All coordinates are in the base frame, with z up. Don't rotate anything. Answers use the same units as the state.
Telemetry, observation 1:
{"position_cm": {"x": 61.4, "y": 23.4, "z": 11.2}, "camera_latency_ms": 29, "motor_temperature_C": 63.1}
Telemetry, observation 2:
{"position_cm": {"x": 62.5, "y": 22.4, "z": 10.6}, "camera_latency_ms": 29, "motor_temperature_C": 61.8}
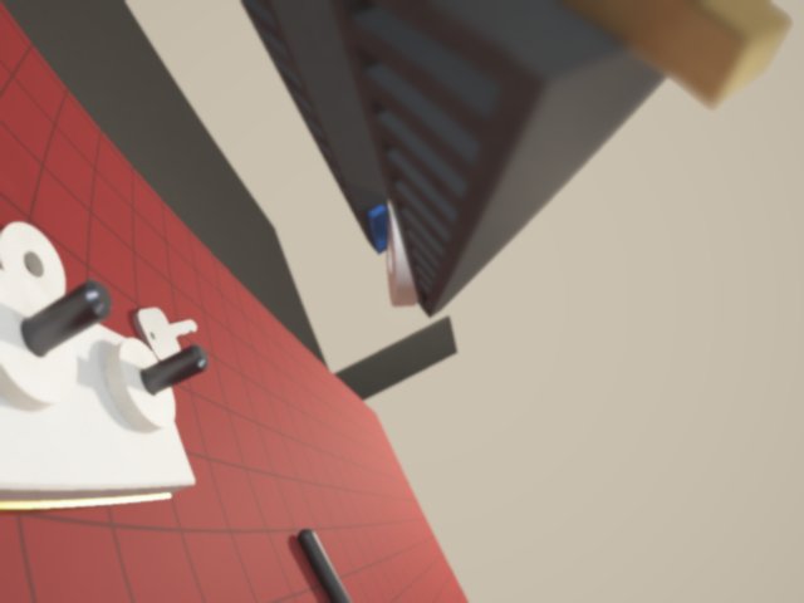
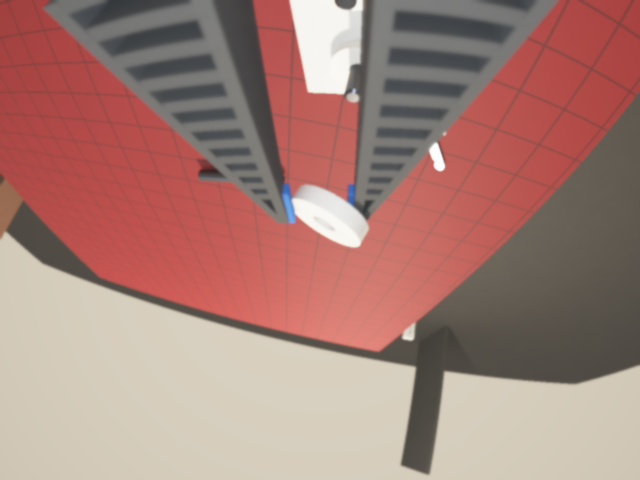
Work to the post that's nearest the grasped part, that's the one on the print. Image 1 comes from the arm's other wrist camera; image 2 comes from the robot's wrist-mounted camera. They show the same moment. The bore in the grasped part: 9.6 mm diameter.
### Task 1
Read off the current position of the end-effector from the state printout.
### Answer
{"x": 62.5, "y": 22.4, "z": 10.6}
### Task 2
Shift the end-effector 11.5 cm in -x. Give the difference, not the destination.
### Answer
{"x": -11.5, "y": 0.0, "z": 0.0}
